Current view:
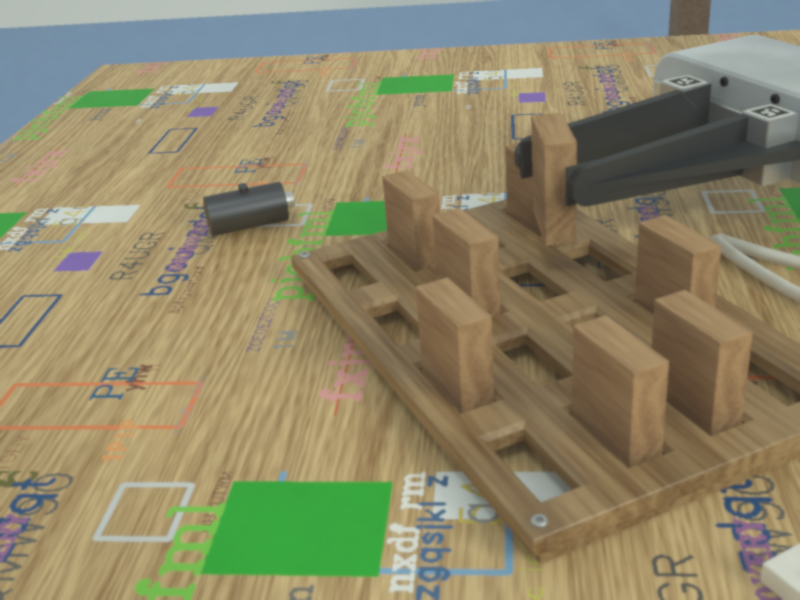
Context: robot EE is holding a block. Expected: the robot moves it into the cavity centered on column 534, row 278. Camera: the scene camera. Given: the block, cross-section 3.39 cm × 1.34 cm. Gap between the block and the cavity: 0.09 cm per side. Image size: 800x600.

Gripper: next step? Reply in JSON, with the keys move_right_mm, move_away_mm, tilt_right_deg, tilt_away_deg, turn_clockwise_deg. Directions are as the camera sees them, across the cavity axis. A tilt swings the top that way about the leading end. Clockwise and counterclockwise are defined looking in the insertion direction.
{"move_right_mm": -8.9, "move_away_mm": -19.7, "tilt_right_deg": 1, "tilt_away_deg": 3, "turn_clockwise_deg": -22}
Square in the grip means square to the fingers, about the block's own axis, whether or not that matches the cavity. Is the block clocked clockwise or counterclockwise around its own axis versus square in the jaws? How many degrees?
22° clockwise
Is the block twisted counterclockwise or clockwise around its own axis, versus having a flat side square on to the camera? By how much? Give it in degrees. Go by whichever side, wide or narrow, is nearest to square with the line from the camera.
10° counterclockwise
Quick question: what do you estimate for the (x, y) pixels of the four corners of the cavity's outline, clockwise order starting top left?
[499, 266], [528, 258], [570, 289], [540, 299]
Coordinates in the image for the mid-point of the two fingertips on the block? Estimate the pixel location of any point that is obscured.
[542, 173]
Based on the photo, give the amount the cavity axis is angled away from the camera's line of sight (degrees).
62
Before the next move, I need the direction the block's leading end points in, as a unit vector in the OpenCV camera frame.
[0.09, 0.85, 0.53]
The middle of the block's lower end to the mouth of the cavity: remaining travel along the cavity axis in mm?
16 mm
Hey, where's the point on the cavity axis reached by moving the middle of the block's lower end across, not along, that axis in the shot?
[534, 246]
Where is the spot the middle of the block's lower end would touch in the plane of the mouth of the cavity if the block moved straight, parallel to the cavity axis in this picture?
[553, 257]
